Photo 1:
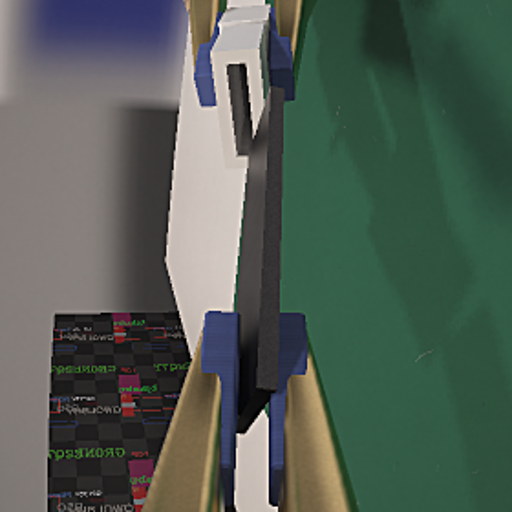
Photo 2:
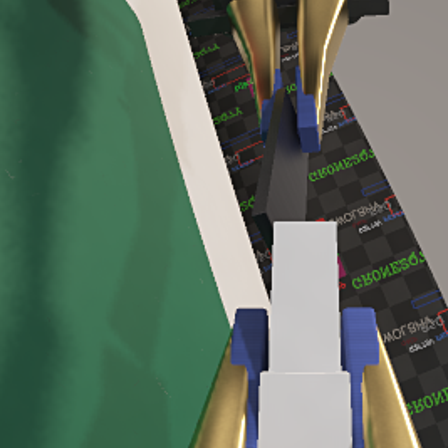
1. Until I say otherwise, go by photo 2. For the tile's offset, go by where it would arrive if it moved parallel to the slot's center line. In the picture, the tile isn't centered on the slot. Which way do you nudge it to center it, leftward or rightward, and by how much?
Rightward, 7 mm

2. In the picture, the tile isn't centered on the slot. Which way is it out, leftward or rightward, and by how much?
Leftward, 7 mm

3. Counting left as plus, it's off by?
7 mm

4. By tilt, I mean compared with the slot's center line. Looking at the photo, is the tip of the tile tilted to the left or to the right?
To the left.

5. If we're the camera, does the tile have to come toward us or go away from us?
toward us

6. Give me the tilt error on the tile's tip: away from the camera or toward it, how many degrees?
Toward the camera, 19°

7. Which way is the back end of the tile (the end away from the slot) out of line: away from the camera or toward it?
Away from the camera
